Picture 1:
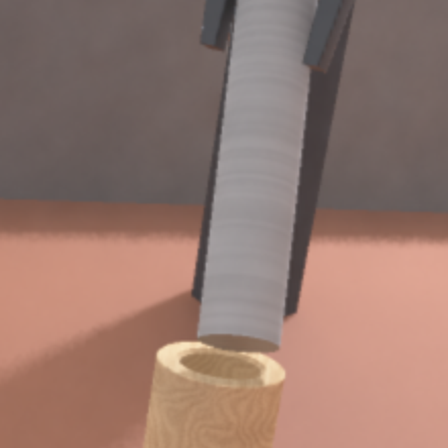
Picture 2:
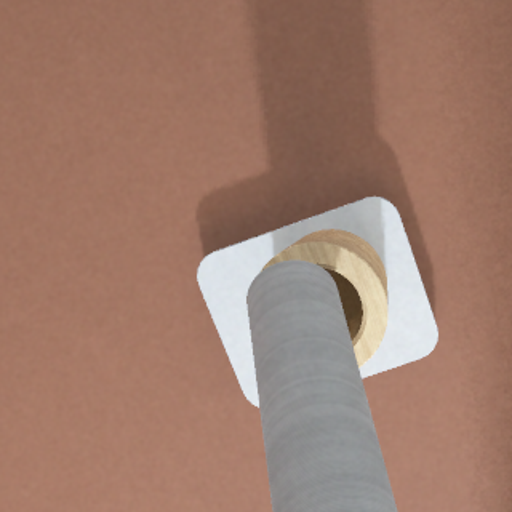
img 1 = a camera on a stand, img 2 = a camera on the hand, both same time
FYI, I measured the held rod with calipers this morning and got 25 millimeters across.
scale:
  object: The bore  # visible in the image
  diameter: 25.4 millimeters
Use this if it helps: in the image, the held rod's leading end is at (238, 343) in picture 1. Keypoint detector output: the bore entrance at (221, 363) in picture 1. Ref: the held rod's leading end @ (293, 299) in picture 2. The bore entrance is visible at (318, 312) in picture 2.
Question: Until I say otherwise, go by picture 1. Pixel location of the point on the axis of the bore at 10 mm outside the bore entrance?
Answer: (226, 332)
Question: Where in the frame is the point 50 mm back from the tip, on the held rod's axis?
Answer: (256, 184)
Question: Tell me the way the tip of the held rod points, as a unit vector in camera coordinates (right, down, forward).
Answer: [-0.12, 0.98, -0.15]
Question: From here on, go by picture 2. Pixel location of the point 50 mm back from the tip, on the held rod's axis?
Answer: (317, 423)
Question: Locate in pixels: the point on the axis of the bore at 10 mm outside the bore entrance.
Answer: (315, 318)
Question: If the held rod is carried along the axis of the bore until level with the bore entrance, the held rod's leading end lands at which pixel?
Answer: (296, 294)
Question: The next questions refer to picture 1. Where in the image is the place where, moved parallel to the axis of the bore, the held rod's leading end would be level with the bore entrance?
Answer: (233, 372)
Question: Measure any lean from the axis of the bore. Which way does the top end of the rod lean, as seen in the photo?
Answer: Left
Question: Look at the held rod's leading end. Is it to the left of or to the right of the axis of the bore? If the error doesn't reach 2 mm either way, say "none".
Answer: right
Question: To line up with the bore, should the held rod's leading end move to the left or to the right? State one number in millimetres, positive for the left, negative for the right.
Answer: 4
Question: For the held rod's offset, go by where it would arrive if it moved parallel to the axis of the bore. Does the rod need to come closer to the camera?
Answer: No.
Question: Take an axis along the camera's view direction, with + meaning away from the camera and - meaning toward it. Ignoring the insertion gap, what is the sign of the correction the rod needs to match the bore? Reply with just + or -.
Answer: +
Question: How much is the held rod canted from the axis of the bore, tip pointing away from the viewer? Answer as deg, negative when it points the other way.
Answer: -29
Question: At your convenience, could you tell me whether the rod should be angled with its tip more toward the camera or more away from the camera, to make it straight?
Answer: Away
